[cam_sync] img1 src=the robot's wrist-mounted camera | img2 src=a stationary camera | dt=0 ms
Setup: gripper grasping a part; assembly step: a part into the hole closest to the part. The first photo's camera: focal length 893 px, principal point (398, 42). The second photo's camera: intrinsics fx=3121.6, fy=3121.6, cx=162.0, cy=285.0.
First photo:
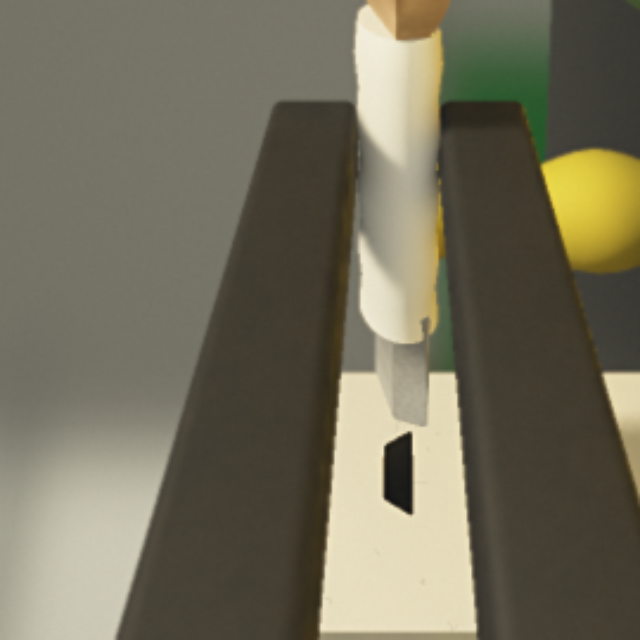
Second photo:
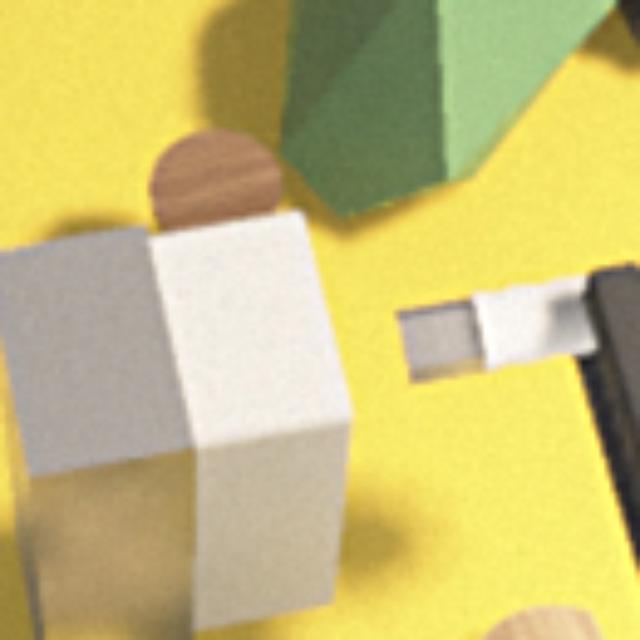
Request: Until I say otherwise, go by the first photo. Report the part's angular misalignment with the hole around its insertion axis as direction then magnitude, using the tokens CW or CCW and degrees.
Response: CCW 16.1

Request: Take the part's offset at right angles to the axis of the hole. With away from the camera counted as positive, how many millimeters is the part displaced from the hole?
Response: -1.1 mm

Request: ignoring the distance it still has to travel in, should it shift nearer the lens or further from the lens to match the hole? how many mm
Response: further from the lens, 1.1 mm
